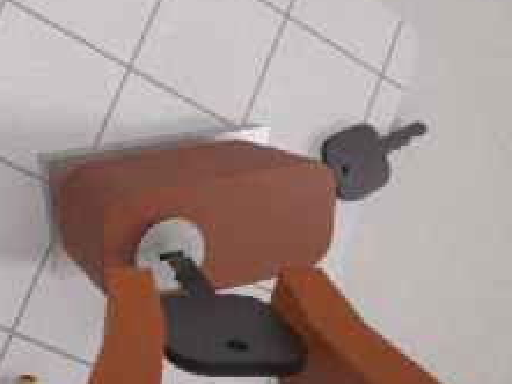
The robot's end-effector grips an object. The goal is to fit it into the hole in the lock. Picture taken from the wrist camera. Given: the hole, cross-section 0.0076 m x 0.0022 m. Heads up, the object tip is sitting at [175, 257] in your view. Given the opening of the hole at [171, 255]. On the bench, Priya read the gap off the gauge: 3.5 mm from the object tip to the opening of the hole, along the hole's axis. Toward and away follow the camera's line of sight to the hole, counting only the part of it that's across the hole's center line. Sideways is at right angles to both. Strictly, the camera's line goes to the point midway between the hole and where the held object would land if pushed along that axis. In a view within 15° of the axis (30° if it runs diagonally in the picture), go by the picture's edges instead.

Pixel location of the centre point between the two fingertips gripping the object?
[207, 305]
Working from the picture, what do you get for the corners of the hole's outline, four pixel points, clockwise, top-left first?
[159, 254], [183, 249], [183, 256], [159, 262]
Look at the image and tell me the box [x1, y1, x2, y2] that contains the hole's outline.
[159, 249, 183, 262]
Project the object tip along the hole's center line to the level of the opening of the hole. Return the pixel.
[168, 252]
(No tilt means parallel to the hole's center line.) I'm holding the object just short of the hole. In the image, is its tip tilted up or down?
Up
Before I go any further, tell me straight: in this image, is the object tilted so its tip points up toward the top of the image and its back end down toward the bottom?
Yes
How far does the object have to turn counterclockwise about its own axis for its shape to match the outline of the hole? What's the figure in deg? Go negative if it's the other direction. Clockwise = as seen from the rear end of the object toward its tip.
5
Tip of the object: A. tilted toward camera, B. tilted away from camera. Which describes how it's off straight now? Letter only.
B
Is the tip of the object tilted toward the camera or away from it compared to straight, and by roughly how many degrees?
Away from the camera, 13°
